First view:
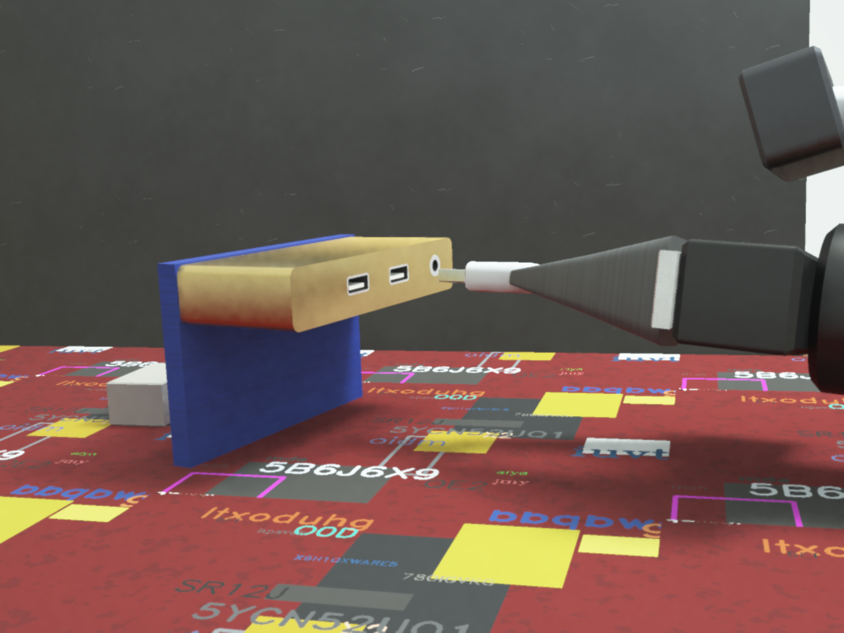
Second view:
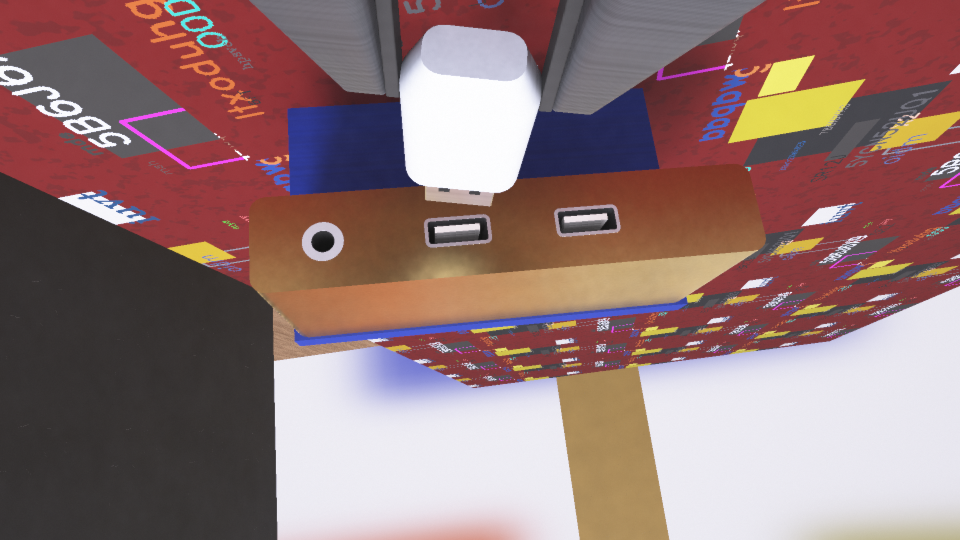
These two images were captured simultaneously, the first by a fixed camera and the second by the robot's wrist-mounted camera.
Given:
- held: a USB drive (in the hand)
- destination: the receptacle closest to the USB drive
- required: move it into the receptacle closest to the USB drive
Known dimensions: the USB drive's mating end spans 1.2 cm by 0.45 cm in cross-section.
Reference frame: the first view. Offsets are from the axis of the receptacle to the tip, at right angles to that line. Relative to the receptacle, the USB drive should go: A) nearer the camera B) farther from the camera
A
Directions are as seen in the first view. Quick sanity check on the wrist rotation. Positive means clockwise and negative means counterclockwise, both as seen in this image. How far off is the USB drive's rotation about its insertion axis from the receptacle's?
10°
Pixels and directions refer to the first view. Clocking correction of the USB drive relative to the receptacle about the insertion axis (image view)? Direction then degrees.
CCW 10 deg
